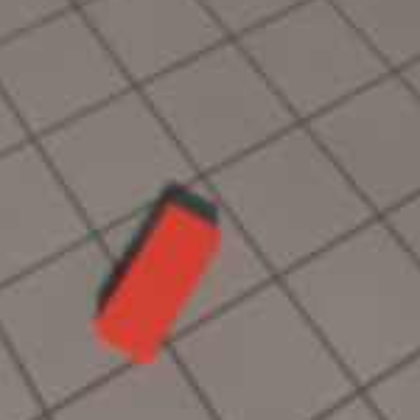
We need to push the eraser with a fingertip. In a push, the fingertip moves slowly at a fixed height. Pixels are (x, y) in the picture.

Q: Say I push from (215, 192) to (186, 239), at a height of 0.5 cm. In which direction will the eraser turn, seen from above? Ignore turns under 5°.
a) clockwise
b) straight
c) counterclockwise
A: b
